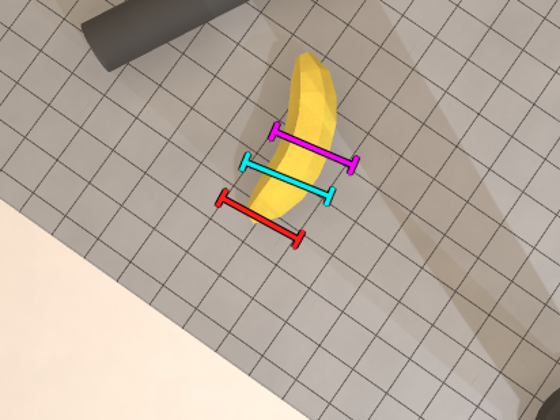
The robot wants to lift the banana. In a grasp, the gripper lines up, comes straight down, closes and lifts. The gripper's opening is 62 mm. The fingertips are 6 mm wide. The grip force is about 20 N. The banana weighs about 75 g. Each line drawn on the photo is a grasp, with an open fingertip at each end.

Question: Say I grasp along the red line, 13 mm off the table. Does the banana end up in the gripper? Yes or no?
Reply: No
